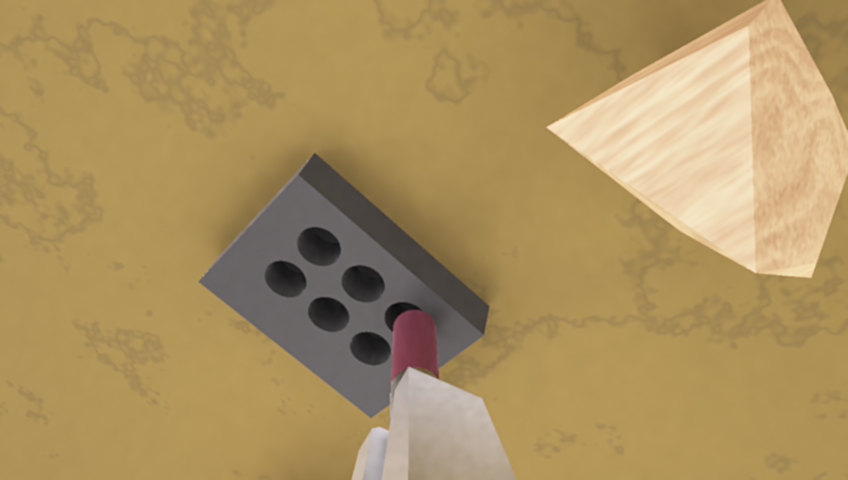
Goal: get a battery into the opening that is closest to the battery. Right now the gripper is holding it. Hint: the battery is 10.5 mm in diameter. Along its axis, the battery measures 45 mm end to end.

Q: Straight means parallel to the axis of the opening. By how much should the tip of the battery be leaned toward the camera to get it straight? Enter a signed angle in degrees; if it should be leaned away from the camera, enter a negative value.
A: 10.8°
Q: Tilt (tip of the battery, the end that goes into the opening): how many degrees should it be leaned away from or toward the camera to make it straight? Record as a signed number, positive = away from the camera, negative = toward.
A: -10.8°
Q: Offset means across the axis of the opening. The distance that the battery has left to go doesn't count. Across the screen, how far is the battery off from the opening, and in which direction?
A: 2.7 mm to the right
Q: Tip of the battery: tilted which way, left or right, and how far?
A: 9.0° to the left
